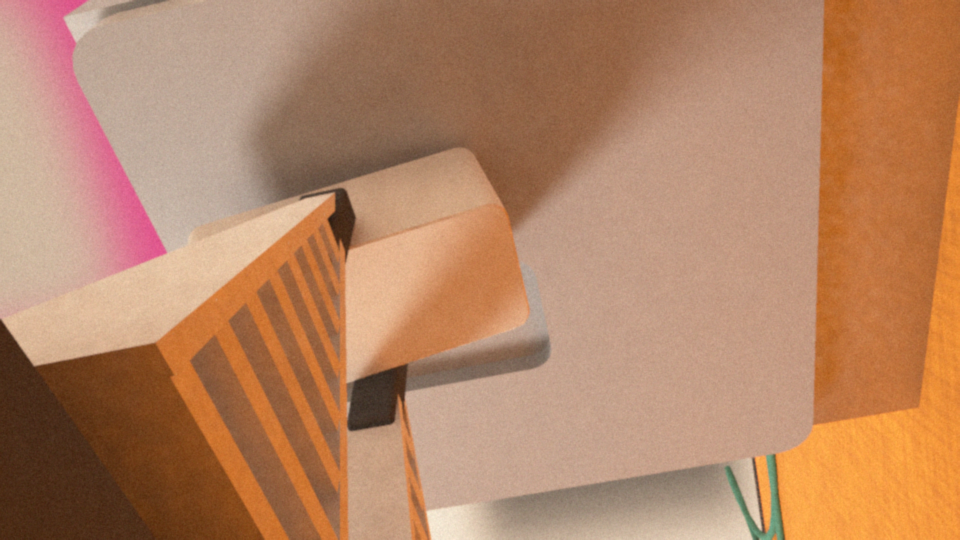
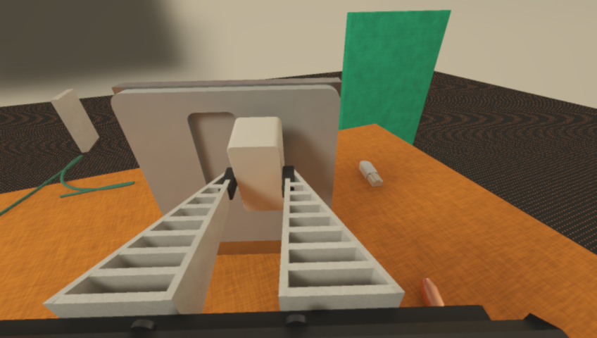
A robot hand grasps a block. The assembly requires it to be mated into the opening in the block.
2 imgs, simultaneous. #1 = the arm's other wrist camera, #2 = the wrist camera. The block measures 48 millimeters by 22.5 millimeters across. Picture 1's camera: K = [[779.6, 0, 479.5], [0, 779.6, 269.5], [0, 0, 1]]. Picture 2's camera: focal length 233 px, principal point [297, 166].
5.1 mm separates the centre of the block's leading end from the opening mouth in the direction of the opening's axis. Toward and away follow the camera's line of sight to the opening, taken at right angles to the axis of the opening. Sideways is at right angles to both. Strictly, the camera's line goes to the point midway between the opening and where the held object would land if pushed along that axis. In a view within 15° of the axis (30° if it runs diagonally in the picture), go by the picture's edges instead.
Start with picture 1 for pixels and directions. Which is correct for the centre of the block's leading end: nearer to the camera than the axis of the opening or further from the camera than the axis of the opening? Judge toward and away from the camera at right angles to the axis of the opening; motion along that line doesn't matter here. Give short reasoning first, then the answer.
Picture 1: leading end at [350, 243], opening at [410, 337]
Picture 2: leading end at [263, 153], opening at [220, 155]
Let g be the gap along the axis, d the offset away from picture 1's camera, and s the offset to the right in picture 1
s ≈ -13.0 mm
In picture 1 it looks -15.0 mm out along the axis: 0.62 g + 0.78 d + 0.05 s = -15.0
In picture 2 it looks 20.0 mm across the axis (right is positive): -0.99 d + 0.17 s = 20.0
Solving: g = 5.1 mm, d = -22.4 mm
Final answer: Nearer
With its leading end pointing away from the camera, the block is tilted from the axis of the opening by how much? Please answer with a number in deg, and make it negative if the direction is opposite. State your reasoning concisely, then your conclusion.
Leading end at [350, 243]
20 mm back along its center line: [362, 308]
If it were straight, that would be at [334, 314]
The difference has a component of 8.2 px nearer to the camera
At about 5.43 px/mm, that's 8.2 / 5.43 = 1.5 mm
Its tail end leans asin(1.5 / 20) = 4° that way, so its leading end points further from the camera
Final answer: +4
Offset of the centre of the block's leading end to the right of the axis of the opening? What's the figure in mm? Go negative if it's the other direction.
-13.0
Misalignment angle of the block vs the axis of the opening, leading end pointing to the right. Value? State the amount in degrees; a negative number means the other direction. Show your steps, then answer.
Leading end at [350, 243]
20 mm back along its center line: [362, 308]
If it were straight, that would be at [334, 314]
The difference has a component of 26.7 px to the right
At about 6.89 px/mm, that's 26.7 / 6.89 = 3.9 mm
Its tail end leans asin(3.9 / 20) = 11° that way, so its leading end points to the left
Final answer: -11
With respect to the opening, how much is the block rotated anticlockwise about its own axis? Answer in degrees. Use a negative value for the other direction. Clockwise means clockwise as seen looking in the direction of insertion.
0
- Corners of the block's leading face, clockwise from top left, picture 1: [182, 230], [471, 142], [498, 255], [237, 338]
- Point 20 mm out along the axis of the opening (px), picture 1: [404, 411]
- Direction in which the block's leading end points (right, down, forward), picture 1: [-0.23, -0.51, 0.83]
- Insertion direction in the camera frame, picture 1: [-0.02, -0.55, 0.83]
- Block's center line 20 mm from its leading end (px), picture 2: [260, 180]
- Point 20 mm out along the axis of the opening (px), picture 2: [210, 175]
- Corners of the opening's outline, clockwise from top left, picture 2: [185, 113], [235, 111], [249, 189], [208, 190]
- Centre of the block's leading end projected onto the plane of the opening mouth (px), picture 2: [264, 149]
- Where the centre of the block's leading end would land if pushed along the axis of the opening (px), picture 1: [353, 228]
